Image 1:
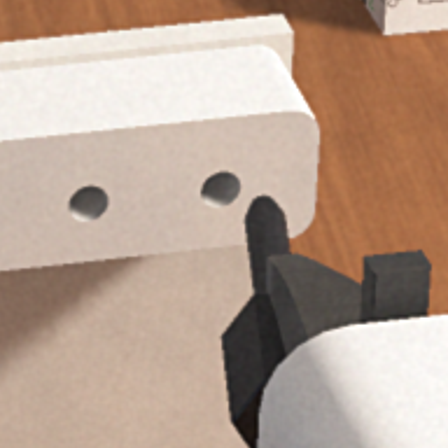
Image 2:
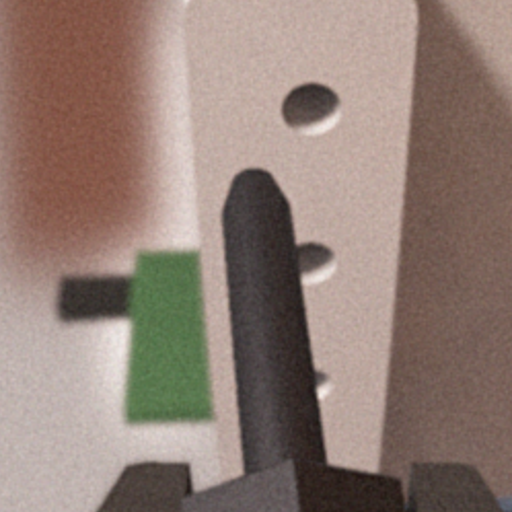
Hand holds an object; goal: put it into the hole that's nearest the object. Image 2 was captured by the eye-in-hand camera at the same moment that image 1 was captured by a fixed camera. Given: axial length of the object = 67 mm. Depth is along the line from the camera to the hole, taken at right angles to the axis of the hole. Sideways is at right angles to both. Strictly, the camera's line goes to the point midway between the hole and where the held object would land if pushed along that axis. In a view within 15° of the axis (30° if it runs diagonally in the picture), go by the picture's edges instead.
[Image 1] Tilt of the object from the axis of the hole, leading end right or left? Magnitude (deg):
Right, 11 degrees
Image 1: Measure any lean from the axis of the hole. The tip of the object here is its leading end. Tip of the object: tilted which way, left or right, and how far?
11° to the right
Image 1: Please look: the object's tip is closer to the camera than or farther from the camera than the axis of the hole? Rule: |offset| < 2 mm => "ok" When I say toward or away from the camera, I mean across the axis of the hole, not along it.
Closer
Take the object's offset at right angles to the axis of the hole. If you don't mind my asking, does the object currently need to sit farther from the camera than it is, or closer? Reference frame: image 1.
farther
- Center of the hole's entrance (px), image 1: (221, 189)
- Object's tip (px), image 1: (263, 206)
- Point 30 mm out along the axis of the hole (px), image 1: (261, 268)
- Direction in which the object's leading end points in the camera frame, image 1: [0.03, -0.60, 0.80]
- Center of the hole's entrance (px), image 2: (311, 108)
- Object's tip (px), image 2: (253, 183)
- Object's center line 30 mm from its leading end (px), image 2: (278, 406)
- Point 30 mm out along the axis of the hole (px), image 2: (328, 247)
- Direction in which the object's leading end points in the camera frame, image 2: [-0.11, -0.82, 0.56]
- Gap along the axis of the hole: 20.8 mm
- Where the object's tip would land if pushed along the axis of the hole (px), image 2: (250, 94)
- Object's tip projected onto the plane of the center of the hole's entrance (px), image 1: (234, 152)
